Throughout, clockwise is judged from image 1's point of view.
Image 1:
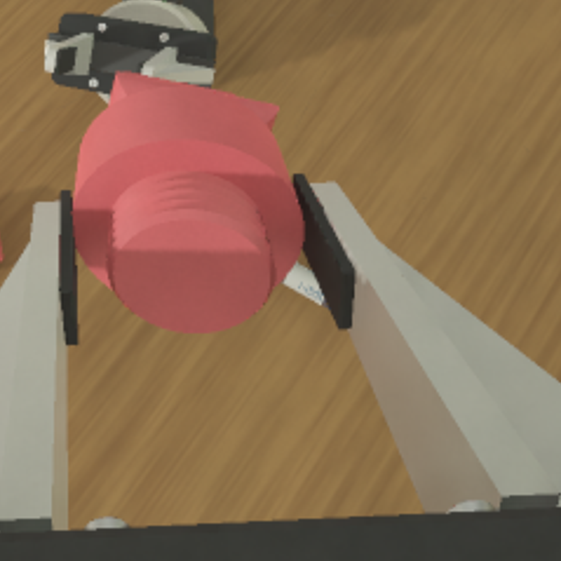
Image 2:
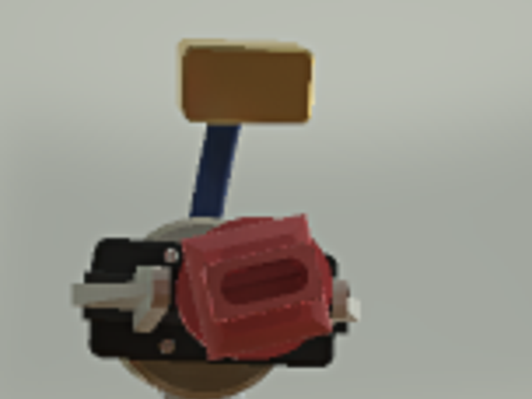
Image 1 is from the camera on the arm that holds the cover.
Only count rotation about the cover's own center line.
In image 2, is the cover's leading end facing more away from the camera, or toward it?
Toward
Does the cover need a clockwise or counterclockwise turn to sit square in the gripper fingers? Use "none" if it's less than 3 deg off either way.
Counterclockwise
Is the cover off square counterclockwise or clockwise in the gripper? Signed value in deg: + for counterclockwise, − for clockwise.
-16
